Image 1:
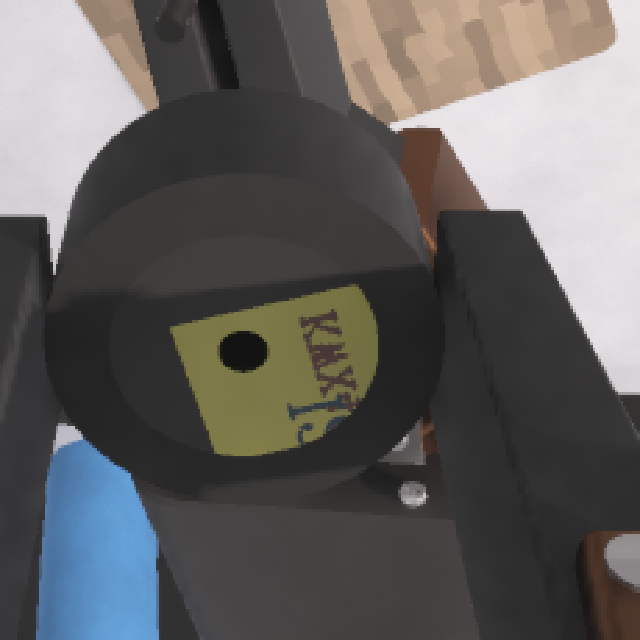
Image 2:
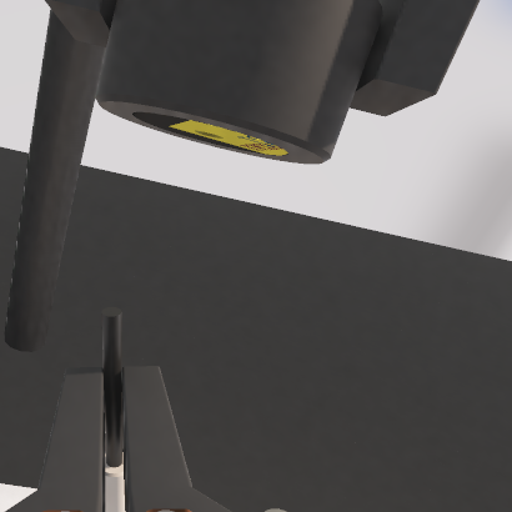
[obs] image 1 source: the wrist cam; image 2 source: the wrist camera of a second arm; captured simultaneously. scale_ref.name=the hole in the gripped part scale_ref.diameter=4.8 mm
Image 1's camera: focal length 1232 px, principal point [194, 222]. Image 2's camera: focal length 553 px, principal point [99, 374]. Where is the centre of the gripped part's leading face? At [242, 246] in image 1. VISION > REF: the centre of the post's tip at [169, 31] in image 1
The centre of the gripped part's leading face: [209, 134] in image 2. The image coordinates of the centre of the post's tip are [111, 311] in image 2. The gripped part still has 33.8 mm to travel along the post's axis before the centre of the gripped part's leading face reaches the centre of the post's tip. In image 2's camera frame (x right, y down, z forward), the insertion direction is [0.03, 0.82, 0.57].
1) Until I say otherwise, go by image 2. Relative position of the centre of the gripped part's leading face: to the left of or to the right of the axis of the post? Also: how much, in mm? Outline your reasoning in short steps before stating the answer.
Leading end at [209, 134], post at [111, 311]
Gap along the axis ≈ 33.8 mm
Pushed straight on, it lands at [194, 320]
Its miss has a component of 83.2 px to the right
Scale that way ≈ 5.06 px/mm
Offset = 83.2 / 5.06 = 16.4 mm
=> right, 16.4 mm
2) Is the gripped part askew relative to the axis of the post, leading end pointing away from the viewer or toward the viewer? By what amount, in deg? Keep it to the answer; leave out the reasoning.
toward, 16°
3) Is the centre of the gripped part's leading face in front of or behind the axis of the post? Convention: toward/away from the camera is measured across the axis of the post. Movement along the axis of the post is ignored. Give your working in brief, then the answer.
Image 2: leading end at [209, 134], post at [111, 311]
Image 1: leading end at [242, 246], post at [169, 31]
Let g be the gap along the axis, d the offset away from image 2's camera, and s the offset to the right in image 2
s ≈ 16.4 mm
In image 2 it looks 27.8 mm out along the axis: 0.88 g + 0.47 d - 0.04 s = 27.8
In image 1 it looks 18.4 mm out along the axis: 0.66 g - 0.66 d - 0.35 s = 18.4
Solving: g = 33.8 mm, d = -2.8 mm
=> in front
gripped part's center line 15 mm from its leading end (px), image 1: [242, 325]
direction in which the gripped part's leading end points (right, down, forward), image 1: [0.03, -0.50, 0.87]
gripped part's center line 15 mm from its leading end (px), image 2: [239, 29]
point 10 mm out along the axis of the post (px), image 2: [110, 265]
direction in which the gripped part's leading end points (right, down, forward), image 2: [-0.24, 0.91, 0.33]
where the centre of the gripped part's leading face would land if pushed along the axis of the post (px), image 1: [297, 49]
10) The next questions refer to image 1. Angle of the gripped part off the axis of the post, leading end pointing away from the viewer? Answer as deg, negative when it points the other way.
20
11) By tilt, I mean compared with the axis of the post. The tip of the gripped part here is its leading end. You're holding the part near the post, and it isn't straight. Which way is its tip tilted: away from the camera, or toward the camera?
away
